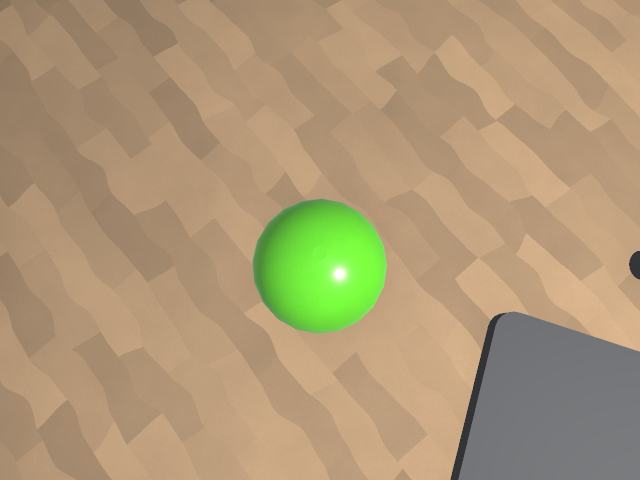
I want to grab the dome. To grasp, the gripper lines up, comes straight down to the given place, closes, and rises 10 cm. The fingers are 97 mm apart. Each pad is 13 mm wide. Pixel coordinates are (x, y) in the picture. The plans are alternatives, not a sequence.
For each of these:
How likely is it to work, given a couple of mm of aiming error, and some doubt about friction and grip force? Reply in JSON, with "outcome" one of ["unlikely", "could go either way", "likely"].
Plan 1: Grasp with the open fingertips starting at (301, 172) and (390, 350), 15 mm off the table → {"outcome": "could go either way"}
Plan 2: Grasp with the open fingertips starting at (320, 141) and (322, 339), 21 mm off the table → {"outcome": "unlikely"}
